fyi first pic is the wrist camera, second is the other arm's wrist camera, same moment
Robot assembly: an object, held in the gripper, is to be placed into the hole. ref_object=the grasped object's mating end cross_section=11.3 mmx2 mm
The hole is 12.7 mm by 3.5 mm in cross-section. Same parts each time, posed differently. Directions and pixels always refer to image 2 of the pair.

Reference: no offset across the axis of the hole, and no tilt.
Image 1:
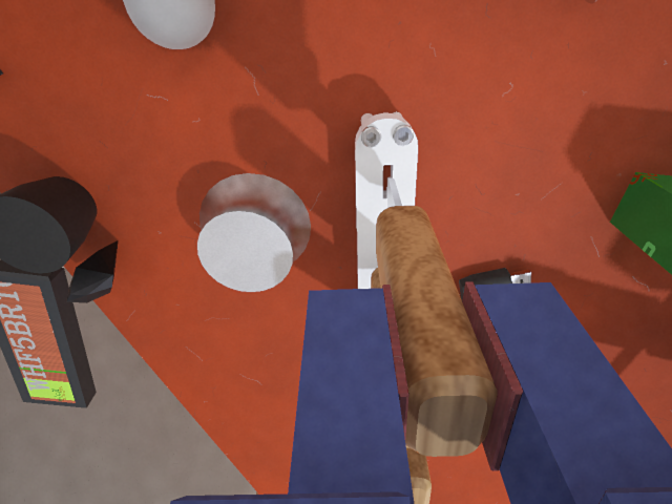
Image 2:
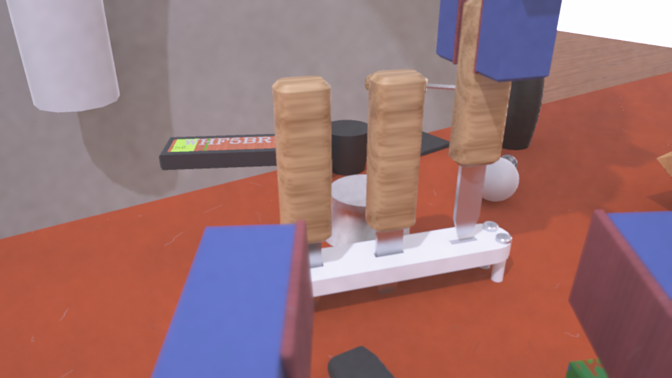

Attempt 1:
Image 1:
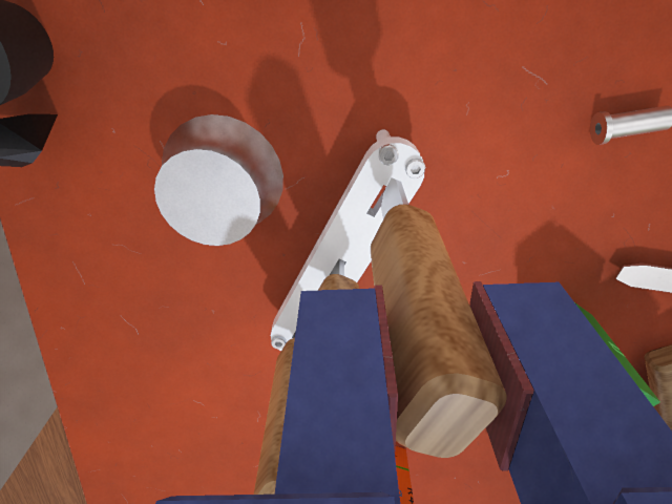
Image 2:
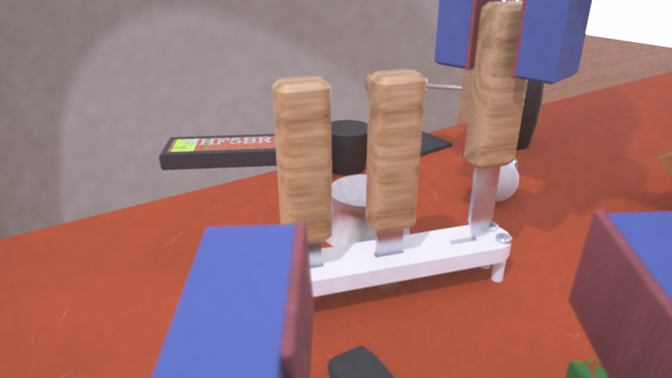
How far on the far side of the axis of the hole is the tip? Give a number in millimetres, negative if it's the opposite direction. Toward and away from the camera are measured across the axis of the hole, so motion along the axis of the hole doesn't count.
+4.3

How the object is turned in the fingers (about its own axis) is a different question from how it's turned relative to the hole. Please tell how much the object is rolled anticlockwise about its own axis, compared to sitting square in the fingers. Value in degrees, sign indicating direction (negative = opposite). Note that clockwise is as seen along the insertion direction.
-24

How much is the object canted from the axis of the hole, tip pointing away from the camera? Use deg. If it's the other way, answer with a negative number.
0
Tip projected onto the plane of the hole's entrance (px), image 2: [477, 237]
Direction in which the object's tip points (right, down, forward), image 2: [0.00, 0.90, 0.44]

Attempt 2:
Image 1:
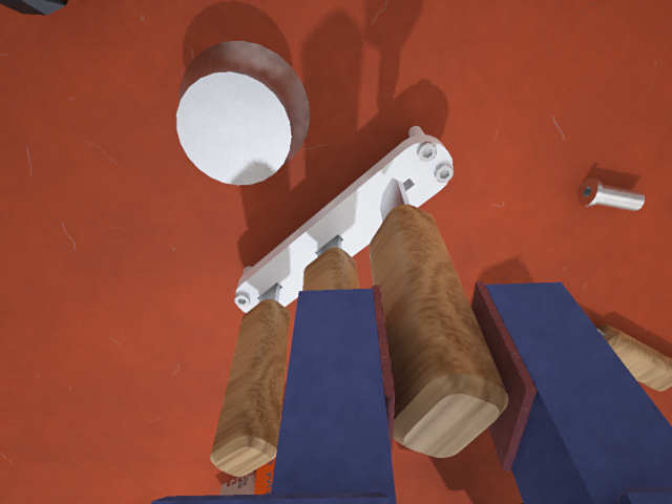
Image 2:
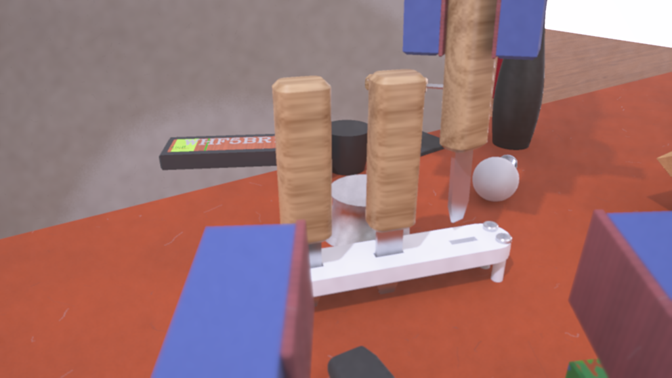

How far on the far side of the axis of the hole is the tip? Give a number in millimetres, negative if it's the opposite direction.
+6.1

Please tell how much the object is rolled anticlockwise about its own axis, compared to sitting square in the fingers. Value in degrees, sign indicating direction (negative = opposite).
-30

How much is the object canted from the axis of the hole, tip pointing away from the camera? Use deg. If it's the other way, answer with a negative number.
-2
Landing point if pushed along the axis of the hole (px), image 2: [455, 232]
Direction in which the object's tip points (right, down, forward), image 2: [0.02, 0.92, 0.40]
